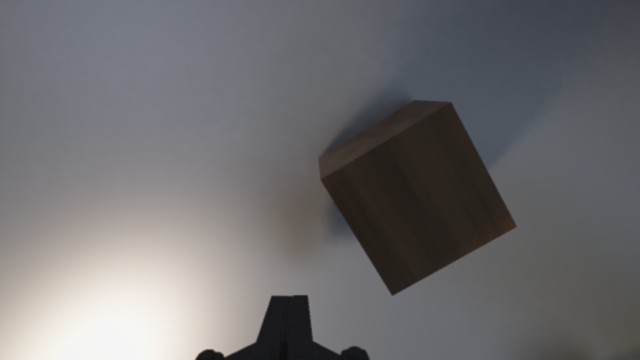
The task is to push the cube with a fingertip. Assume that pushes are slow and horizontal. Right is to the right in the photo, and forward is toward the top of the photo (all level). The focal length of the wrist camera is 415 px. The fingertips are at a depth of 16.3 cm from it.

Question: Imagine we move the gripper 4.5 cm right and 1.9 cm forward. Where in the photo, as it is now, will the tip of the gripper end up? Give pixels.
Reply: [406, 269]

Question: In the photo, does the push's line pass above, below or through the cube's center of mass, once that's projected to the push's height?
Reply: Below it

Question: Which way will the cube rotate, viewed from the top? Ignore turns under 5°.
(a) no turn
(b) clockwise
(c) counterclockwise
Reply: c

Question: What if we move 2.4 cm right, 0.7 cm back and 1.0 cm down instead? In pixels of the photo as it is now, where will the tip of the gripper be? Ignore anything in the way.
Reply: [348, 317]

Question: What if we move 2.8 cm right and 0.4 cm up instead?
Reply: [361, 319]

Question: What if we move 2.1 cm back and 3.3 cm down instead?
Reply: [294, 319]
